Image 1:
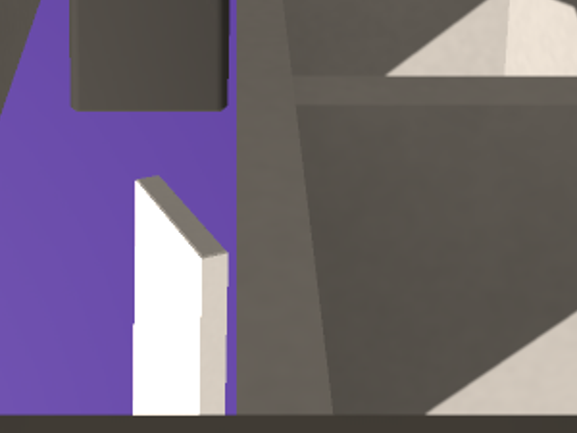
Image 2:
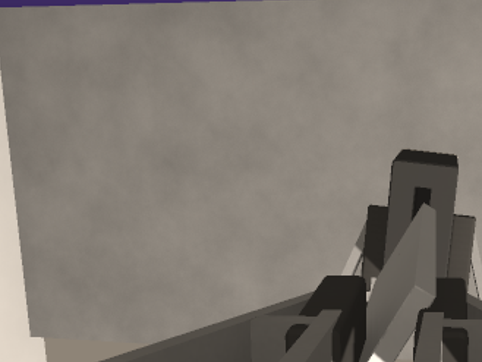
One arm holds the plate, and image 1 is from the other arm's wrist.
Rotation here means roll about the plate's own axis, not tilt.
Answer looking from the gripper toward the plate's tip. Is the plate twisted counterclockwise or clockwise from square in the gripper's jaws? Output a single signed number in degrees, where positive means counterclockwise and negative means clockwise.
-30.9

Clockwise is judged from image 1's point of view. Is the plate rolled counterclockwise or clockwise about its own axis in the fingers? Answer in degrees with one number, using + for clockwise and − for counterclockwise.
-30.9
